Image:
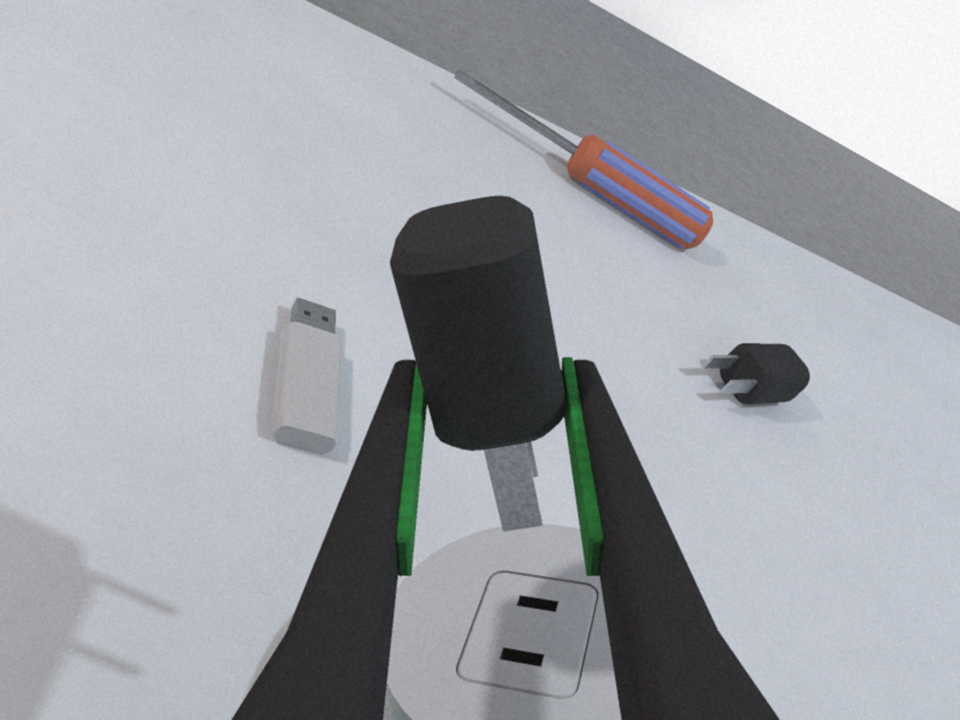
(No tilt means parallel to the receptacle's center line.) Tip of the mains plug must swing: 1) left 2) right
1

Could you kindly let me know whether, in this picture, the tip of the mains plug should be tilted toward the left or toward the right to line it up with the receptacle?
The tip should be tilted toward the left.

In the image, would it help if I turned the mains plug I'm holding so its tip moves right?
No

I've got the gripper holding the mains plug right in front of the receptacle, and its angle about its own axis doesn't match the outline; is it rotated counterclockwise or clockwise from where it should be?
It's rotated 16° counterclockwise from where it should be.

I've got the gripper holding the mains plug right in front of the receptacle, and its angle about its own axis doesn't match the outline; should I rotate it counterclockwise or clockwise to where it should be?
Rotate it 16° clockwise.

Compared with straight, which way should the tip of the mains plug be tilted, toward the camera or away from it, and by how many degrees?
Away from the camera, 2°

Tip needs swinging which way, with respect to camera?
Away from the camera.

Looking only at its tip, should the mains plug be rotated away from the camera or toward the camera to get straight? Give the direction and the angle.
Away from the camera, 2°
